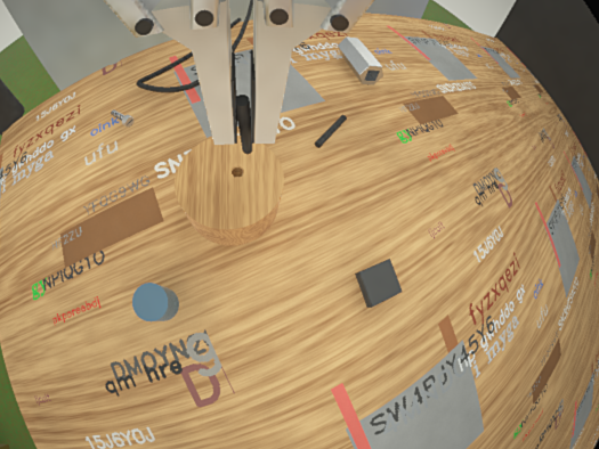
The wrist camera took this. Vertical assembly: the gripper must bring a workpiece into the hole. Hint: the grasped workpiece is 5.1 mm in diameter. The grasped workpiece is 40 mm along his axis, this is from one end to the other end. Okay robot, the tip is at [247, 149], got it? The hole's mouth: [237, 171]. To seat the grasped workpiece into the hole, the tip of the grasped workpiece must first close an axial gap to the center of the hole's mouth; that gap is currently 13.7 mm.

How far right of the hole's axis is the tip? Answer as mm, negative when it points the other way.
5.6
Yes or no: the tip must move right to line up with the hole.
no
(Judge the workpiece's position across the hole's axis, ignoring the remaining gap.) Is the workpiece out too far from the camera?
Yes
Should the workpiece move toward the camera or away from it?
toward
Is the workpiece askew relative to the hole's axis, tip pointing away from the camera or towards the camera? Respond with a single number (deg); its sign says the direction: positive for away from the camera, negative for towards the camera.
11
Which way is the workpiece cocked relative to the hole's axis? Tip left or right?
right
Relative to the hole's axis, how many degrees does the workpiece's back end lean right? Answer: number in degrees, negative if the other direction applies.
-3
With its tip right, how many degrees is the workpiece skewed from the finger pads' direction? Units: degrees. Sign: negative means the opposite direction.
3
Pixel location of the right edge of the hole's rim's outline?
[243, 171]
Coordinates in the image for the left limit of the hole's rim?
[231, 172]
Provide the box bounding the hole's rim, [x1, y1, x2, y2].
[231, 166, 243, 176]
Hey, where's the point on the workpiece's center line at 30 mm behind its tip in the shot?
[243, 115]
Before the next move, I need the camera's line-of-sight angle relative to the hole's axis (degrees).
32°
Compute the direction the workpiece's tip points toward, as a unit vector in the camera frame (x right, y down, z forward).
[0.06, 0.12, 0.99]
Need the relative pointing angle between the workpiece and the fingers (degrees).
15°
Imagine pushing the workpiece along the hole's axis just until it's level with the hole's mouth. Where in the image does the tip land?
[247, 165]
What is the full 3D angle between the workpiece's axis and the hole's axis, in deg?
11°
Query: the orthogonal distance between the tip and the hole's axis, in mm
6.8 mm
